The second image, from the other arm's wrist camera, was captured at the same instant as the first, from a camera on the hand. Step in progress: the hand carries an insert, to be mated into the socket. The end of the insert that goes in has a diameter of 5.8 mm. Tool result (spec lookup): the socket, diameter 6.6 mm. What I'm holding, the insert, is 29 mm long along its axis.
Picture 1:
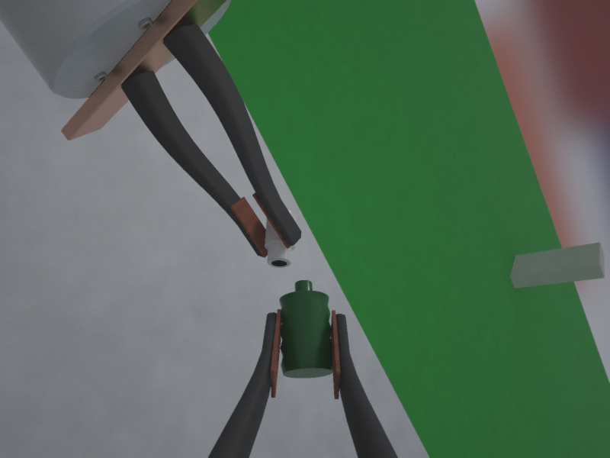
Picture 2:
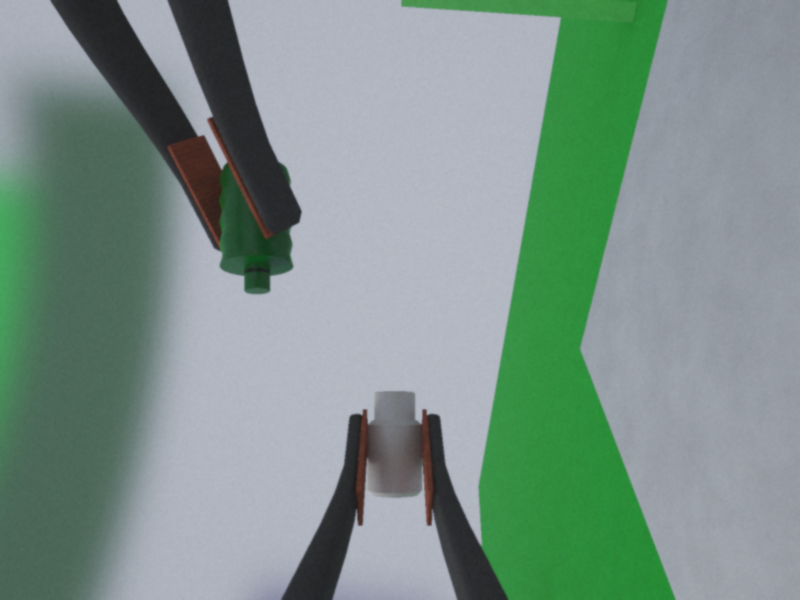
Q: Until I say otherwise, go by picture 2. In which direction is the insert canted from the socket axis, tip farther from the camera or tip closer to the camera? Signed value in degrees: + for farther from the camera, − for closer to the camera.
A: -2.1
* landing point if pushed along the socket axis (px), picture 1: [304, 226]
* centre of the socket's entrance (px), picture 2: [394, 392]

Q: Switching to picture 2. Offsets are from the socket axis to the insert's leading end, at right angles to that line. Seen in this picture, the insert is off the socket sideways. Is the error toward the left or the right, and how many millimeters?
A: Toward the left, 32.3 mm

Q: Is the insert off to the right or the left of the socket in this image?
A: The left
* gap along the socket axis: 21.3 mm
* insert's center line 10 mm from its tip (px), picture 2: [256, 248]
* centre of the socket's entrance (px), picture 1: [279, 263]
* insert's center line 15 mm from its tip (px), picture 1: [305, 327]
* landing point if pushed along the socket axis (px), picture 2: [252, 388]
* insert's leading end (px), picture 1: [303, 283]
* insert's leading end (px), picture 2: [257, 291]

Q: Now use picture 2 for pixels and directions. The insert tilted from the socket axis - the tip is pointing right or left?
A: right

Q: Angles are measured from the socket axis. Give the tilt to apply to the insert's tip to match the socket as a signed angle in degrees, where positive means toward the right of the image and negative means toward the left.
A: -3.7°

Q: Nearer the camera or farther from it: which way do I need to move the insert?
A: Farther from it.

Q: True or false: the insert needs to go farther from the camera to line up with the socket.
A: True
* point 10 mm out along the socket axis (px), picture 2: [394, 351]

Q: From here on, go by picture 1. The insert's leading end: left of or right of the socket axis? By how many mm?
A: 9.3 mm right
